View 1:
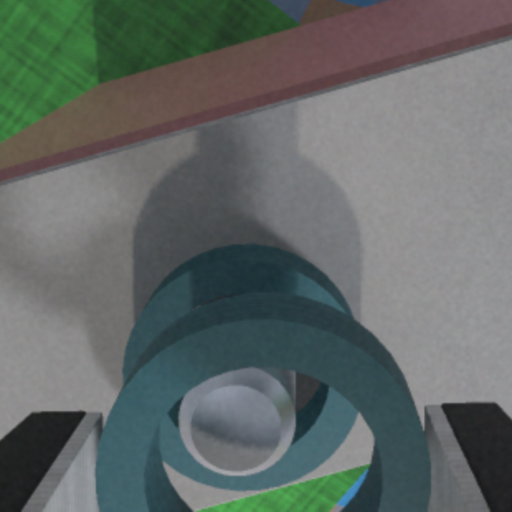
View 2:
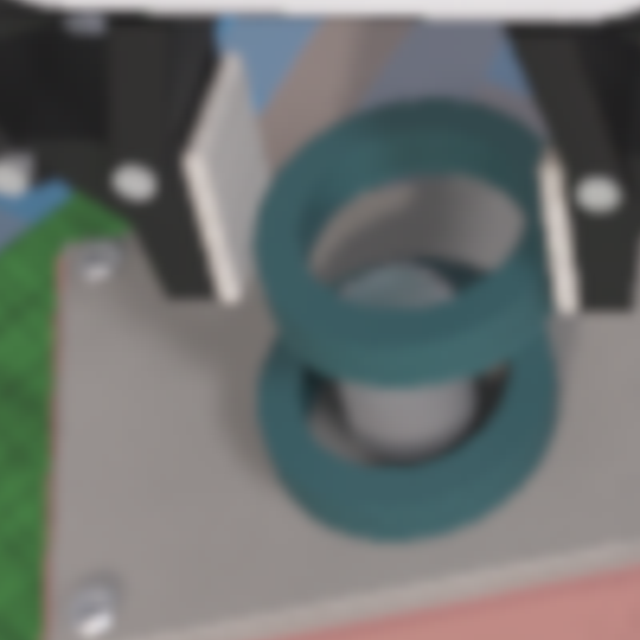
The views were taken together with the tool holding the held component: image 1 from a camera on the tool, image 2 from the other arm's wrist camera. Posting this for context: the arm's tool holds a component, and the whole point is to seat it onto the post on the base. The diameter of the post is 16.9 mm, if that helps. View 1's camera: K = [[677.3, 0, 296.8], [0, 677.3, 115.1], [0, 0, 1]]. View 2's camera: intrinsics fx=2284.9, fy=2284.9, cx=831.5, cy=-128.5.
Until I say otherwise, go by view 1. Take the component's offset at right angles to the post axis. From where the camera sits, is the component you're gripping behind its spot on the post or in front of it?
In front

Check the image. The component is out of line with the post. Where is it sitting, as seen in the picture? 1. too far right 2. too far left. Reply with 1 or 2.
1
